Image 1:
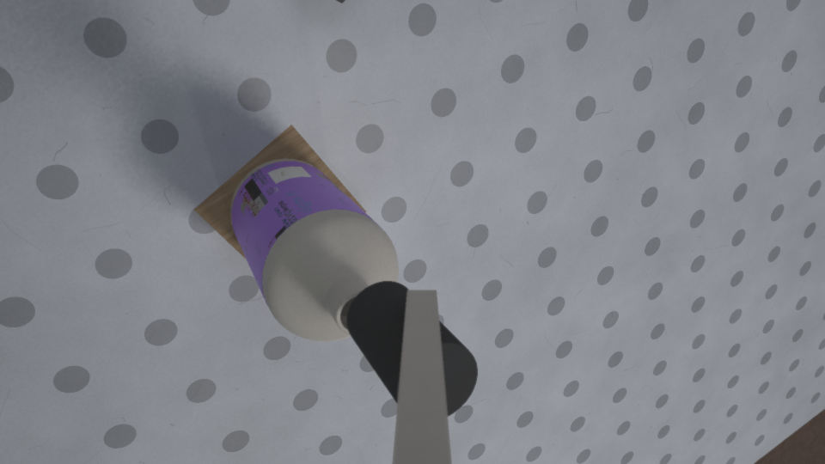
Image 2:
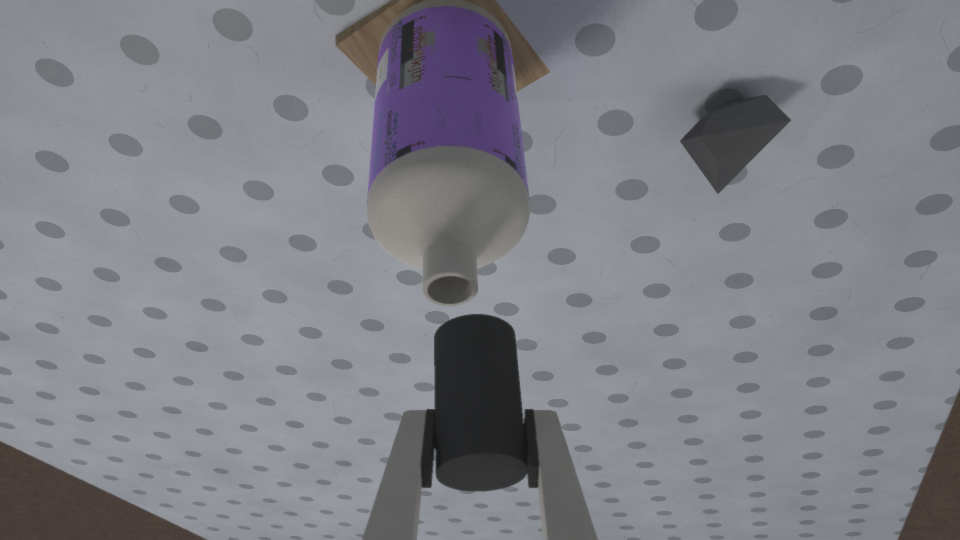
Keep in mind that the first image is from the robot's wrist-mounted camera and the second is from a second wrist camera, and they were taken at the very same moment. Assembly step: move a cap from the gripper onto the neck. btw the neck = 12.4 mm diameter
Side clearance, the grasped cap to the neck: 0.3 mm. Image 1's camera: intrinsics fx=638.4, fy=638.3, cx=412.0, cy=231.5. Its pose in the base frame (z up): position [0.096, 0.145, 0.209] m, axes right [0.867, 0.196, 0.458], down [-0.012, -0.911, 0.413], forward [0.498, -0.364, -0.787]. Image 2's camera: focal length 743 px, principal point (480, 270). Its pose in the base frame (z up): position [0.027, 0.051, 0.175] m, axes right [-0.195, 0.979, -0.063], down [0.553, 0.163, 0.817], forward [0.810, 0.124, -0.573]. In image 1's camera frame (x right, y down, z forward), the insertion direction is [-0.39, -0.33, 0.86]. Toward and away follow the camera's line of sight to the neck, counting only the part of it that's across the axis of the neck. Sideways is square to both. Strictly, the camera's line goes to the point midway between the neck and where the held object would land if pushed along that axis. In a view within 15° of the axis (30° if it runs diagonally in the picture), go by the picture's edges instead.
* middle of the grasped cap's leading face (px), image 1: (381, 314)
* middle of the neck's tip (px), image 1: (359, 313)
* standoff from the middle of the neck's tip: 11.3 mm
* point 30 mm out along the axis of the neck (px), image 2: (452, 411)
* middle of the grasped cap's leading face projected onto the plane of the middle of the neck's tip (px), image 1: (365, 294)

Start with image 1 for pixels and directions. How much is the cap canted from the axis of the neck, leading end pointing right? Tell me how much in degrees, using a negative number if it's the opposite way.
-1
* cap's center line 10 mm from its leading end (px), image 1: (397, 334)

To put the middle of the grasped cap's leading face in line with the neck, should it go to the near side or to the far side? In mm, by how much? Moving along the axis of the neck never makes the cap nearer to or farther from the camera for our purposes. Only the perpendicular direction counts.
far side, 3.4 mm

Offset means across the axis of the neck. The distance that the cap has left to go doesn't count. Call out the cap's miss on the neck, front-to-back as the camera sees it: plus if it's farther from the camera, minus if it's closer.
-3.4 mm
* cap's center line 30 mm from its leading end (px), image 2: (481, 469)
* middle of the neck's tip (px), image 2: (450, 290)
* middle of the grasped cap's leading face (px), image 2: (474, 336)

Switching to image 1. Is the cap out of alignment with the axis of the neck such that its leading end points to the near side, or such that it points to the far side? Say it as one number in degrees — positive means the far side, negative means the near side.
0
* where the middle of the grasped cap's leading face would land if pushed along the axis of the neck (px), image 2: (472, 294)
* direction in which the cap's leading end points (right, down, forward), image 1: [-0.40, -0.32, 0.86]
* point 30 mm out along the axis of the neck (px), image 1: (405, 376)
